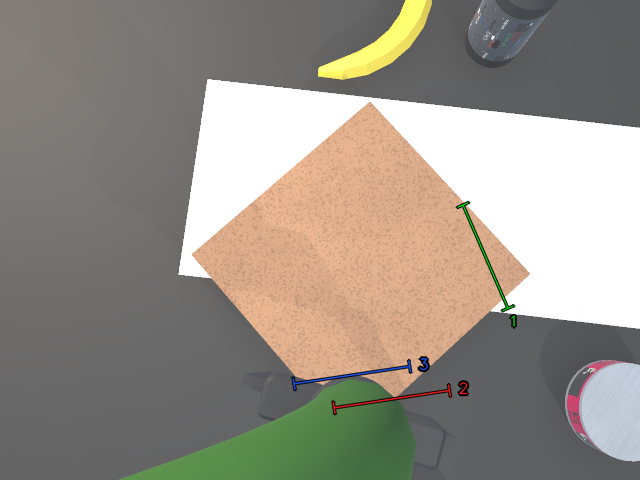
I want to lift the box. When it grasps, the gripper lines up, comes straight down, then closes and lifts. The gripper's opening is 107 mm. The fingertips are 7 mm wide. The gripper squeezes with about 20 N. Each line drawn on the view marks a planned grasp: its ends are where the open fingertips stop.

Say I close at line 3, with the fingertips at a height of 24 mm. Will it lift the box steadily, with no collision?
No

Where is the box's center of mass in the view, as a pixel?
(358, 266)
